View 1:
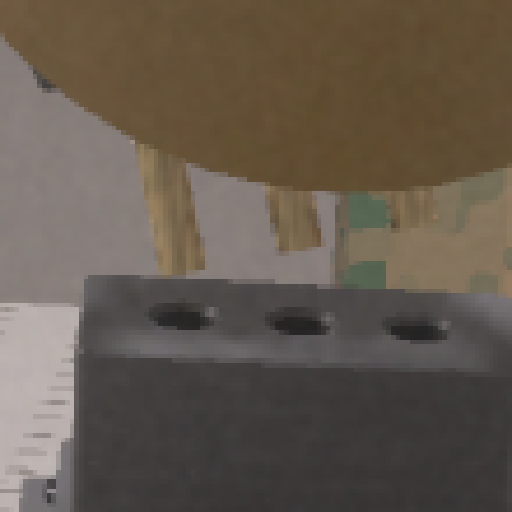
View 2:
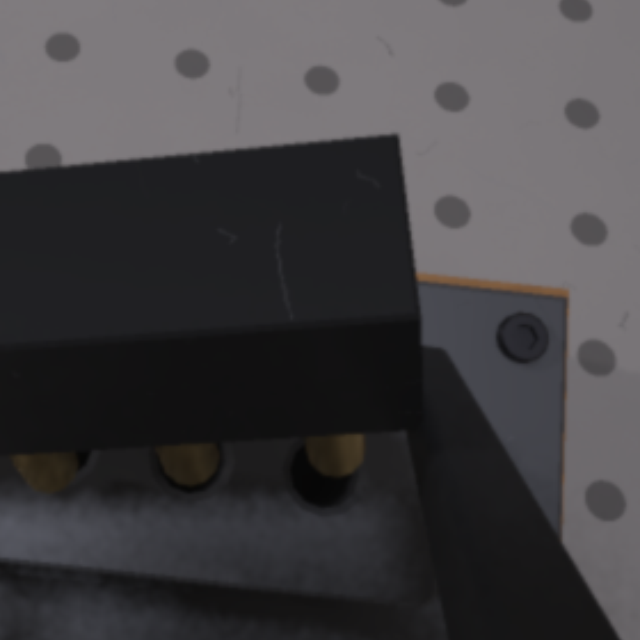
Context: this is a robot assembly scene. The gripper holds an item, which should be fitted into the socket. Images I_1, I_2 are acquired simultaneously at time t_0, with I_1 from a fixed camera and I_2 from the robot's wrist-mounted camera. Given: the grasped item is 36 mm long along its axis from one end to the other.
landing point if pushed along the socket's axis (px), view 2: (185, 460)
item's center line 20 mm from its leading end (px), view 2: (149, 354)
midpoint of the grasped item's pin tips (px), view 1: (300, 249)
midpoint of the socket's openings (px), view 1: (301, 321)
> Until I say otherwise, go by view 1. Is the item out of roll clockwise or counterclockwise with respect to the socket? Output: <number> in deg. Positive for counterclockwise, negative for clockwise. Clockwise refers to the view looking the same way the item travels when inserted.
7.2
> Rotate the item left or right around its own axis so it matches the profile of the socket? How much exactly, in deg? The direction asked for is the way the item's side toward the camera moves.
7.2° left
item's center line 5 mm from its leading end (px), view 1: (290, 201)
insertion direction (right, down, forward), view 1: [-0.08, 0.89, 0.44]
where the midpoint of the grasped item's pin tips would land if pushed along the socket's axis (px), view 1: (296, 322)
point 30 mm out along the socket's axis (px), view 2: (221, 445)
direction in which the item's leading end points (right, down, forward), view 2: [0.18, 0.55, 0.82]
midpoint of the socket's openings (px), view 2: (191, 457)
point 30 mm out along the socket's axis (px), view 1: (318, 41)
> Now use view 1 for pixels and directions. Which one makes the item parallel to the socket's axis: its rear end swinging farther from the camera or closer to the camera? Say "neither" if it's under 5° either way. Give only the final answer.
closer
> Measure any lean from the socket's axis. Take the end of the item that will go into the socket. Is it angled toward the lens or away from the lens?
Toward the lens
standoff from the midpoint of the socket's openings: 0.8 cm
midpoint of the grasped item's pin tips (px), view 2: (191, 457)
